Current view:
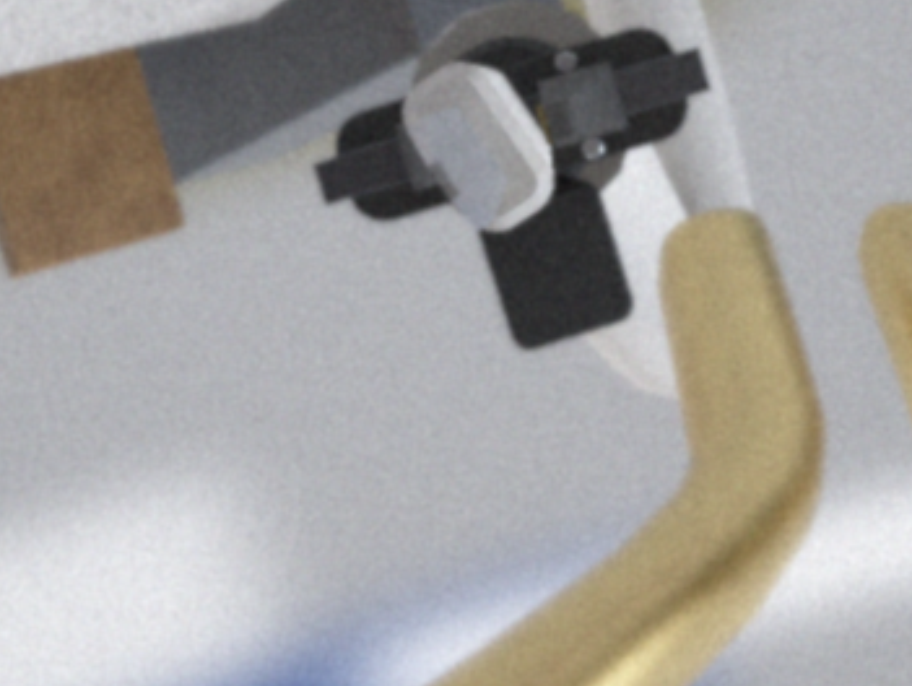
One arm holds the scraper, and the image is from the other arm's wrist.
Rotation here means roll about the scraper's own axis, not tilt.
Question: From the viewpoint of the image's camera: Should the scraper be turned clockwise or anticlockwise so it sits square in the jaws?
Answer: Clockwise
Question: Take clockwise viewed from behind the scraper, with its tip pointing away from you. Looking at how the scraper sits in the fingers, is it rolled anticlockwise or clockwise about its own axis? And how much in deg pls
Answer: Clockwise, 18°
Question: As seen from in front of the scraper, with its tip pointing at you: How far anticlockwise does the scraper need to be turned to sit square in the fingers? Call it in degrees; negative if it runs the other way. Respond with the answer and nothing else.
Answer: -18
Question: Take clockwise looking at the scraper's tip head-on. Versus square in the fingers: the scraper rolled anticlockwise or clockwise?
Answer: Anticlockwise
